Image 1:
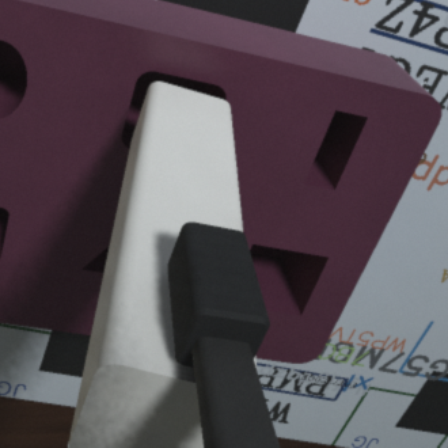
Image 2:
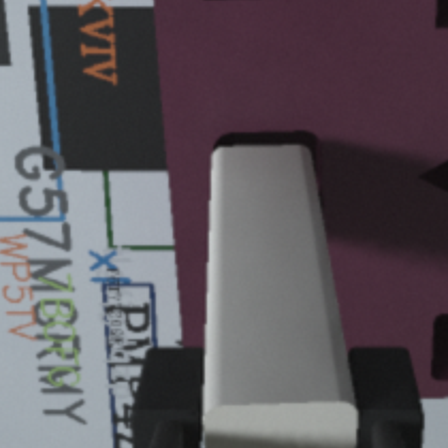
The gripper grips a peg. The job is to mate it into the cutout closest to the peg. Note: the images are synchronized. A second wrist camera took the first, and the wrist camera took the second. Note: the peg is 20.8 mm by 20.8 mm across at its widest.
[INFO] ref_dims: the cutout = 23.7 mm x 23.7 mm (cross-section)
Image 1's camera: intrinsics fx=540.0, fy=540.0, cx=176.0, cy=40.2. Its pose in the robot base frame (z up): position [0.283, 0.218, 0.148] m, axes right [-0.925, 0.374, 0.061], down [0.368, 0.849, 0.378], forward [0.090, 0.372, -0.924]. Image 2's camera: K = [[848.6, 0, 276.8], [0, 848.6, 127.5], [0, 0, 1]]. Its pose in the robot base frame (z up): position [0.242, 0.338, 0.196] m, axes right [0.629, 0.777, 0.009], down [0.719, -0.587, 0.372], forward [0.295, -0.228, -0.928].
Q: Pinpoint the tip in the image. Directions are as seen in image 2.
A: (261, 188)
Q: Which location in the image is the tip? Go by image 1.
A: (180, 125)
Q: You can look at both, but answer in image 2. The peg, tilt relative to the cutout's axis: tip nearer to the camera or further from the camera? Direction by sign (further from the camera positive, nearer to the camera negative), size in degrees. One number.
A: -5
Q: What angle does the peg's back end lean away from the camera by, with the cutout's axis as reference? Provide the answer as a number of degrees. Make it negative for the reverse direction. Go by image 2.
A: 5
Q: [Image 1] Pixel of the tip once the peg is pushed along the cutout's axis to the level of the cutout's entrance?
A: (178, 114)
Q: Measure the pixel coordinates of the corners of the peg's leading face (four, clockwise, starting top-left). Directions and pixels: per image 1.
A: (151, 78), (233, 102), (206, 169), (129, 148)
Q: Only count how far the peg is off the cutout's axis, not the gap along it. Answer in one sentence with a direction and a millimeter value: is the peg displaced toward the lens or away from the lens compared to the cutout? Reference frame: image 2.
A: It is displaced 0.9 mm toward the lens.
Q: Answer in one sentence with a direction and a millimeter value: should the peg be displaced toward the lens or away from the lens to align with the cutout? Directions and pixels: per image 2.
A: It should be displaced 0.9 mm away from the lens.
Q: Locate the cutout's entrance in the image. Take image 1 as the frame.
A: (173, 118)
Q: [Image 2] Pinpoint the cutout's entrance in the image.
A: (268, 181)
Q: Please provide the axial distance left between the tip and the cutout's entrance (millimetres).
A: 5.8 mm
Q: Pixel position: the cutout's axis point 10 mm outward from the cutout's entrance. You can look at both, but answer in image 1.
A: (175, 139)
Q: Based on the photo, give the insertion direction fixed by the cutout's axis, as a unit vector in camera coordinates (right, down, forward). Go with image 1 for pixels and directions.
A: [-0.06, -0.38, 0.92]
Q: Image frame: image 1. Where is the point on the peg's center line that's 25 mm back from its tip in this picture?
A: (175, 191)
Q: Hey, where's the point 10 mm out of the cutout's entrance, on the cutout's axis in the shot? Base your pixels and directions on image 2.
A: (268, 201)
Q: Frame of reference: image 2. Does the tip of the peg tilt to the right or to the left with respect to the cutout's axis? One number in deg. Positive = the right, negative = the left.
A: -3
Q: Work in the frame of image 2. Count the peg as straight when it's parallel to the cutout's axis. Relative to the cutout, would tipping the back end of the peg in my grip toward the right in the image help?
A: No
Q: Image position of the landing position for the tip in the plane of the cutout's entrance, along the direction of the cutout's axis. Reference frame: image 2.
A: (262, 177)
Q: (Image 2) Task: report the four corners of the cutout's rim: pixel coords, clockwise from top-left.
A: (212, 133), (322, 129), (322, 227), (218, 230)
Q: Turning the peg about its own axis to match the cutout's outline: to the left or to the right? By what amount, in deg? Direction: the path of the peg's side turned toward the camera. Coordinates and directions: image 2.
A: left, 2°
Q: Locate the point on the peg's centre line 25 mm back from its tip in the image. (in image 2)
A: (266, 258)
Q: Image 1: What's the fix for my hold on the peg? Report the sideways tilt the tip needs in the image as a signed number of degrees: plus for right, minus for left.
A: -6°
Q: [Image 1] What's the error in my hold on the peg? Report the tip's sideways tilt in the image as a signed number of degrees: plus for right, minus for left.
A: 6°
